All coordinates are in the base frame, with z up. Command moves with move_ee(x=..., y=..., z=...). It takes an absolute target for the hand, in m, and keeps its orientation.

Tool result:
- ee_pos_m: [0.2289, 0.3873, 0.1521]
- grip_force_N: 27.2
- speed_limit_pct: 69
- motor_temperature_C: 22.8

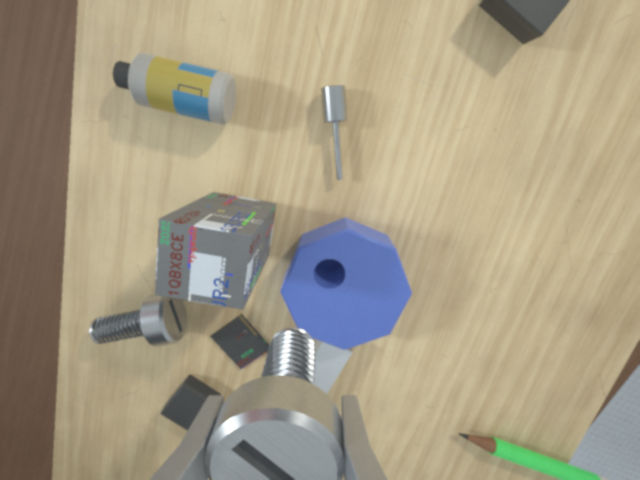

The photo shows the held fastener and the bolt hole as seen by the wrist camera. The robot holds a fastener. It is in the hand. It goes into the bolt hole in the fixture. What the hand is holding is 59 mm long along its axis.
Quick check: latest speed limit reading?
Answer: 69%
